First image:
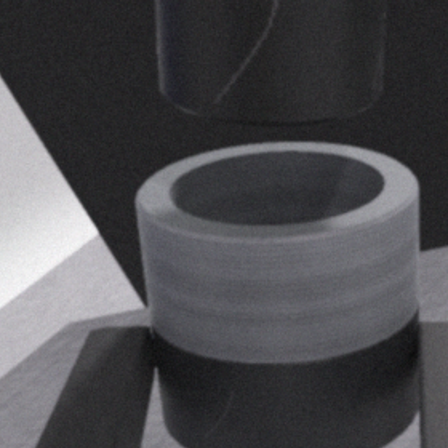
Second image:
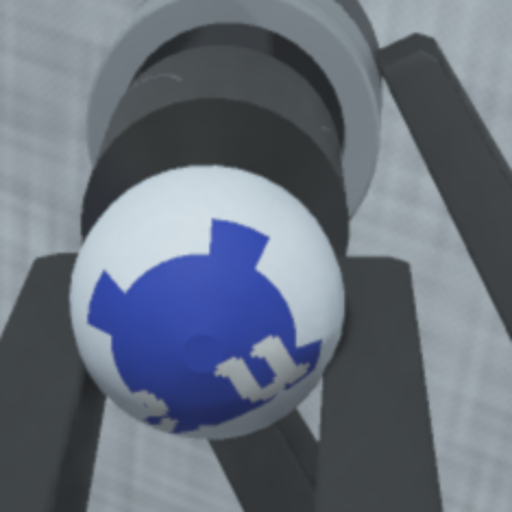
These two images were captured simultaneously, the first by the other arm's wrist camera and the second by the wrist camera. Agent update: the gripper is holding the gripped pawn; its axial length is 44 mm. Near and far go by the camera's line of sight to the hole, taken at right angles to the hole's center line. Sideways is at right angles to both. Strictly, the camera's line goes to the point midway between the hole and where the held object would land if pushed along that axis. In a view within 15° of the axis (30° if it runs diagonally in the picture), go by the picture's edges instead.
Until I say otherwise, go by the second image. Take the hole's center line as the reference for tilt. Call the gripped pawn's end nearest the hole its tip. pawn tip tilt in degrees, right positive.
-4
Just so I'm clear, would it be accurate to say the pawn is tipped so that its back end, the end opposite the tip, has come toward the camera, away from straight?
Yes
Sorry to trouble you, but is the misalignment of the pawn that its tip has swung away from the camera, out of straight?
Yes
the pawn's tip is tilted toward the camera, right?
no
